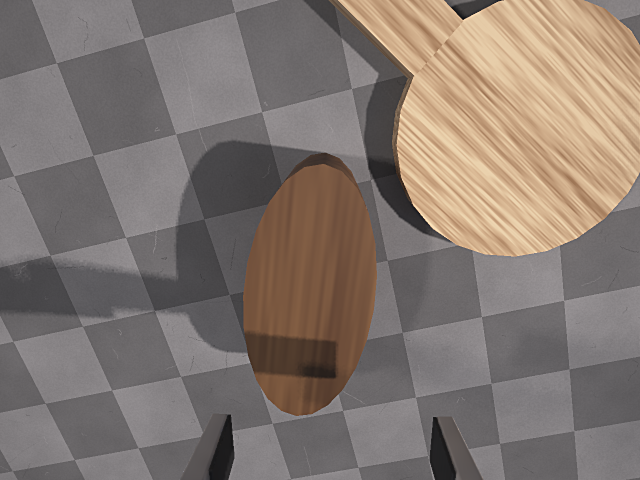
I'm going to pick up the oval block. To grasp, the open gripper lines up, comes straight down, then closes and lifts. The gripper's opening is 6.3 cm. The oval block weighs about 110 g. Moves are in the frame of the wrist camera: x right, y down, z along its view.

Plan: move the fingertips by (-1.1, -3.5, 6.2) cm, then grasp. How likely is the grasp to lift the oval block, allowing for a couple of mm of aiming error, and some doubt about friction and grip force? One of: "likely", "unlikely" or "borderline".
likely
